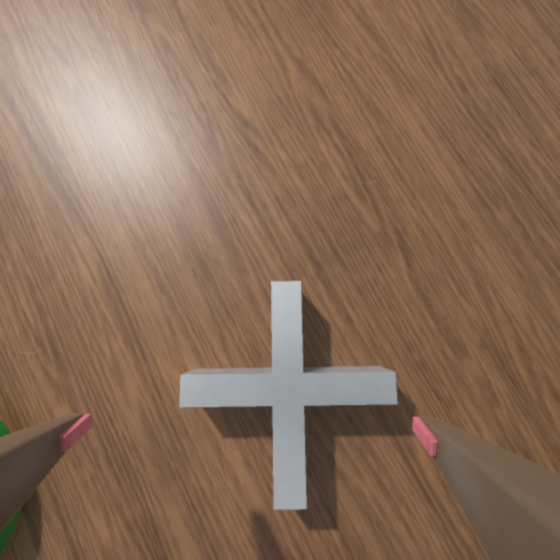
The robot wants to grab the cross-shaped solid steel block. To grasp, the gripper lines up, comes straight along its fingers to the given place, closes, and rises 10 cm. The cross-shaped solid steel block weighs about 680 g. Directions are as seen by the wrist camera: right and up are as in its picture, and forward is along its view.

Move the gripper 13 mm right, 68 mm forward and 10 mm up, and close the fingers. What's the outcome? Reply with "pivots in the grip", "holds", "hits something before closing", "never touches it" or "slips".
holds
